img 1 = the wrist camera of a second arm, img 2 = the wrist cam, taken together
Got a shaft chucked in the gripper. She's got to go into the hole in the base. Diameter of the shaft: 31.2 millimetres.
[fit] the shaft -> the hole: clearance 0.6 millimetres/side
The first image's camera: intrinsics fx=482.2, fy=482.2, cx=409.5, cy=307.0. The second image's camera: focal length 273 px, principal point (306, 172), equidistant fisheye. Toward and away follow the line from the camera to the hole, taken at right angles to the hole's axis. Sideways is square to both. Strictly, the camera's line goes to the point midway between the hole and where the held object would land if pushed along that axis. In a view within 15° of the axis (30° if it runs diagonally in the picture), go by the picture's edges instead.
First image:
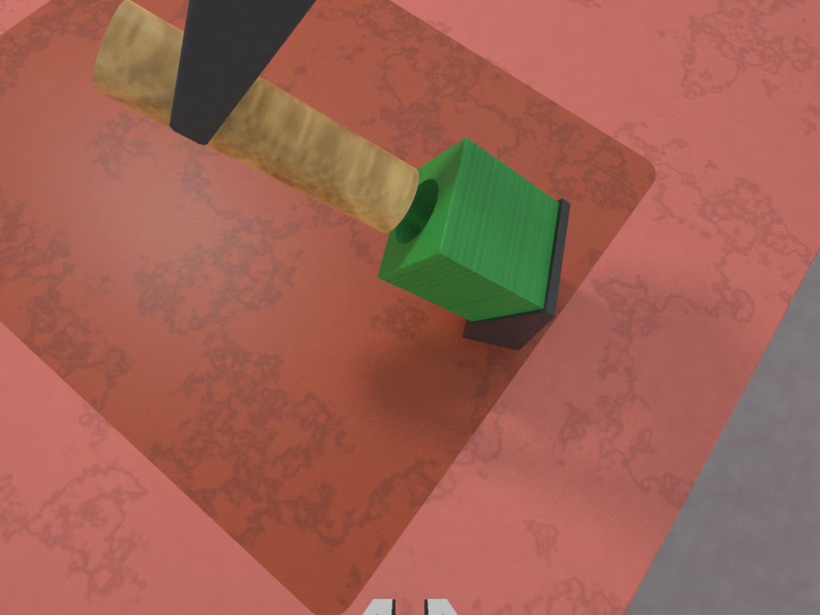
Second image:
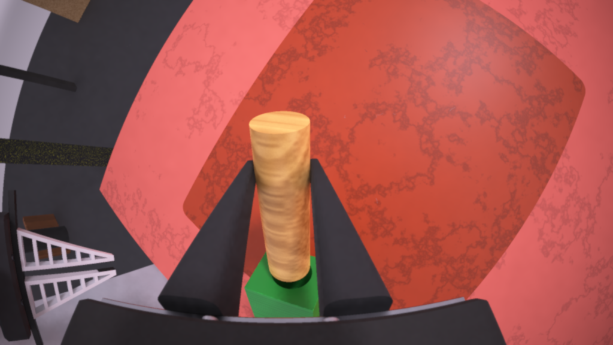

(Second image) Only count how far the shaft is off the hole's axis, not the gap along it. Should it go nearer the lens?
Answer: No
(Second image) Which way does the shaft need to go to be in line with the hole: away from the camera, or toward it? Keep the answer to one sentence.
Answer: It needs to go away from the camera.
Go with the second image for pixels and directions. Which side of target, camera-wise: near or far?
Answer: Near.
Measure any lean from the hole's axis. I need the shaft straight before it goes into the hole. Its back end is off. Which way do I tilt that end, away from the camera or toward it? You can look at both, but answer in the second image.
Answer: Toward the camera.
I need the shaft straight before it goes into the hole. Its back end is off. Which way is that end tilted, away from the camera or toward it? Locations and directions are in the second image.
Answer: Away from the camera.
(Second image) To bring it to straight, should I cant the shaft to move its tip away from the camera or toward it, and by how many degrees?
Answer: Tip away from the camera, 1.6°
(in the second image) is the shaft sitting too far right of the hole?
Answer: no
